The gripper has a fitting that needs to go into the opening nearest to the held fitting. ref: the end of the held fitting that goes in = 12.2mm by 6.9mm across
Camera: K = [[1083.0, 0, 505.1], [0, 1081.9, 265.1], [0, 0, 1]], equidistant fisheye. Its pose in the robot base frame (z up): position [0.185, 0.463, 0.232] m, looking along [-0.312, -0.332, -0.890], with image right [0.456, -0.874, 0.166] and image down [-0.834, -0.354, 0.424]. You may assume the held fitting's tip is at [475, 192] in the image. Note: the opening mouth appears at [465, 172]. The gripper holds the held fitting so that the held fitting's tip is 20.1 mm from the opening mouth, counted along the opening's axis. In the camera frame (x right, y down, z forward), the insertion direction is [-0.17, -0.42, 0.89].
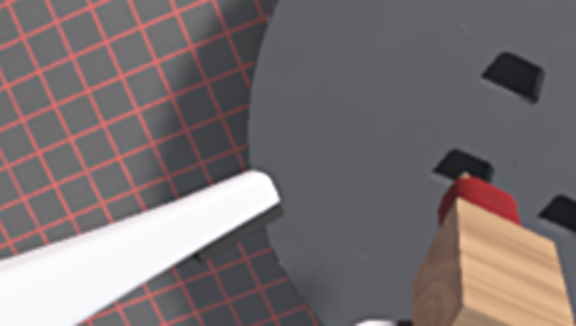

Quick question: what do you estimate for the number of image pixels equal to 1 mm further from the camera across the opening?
4.3
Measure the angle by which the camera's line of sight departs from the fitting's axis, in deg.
22 degrees
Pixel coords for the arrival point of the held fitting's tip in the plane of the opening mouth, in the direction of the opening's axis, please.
[462, 158]
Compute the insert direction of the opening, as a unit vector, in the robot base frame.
[0.00, 0.00, -1.00]
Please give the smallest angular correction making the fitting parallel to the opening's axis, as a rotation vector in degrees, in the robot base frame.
[5, 3, 0]
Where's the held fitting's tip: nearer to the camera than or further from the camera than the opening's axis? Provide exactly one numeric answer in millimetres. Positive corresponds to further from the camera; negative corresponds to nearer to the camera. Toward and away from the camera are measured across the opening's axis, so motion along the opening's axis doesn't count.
-3
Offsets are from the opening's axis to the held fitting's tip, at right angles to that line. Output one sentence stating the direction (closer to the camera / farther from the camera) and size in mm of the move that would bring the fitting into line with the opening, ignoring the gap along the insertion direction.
Move it 3 mm farther from the camera.
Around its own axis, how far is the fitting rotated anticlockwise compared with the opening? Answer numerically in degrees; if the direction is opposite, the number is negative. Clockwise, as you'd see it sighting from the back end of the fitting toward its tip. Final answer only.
0
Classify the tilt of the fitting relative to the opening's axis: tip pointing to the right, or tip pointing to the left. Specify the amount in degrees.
Right, 6 degrees
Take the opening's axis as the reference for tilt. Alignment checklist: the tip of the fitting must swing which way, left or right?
left
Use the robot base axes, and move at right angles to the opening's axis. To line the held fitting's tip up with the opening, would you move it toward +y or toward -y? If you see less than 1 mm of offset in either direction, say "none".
-y
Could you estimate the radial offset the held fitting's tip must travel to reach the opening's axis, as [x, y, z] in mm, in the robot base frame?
[-2.6, -2.0, 0.0]
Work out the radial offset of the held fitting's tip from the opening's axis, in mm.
3 mm
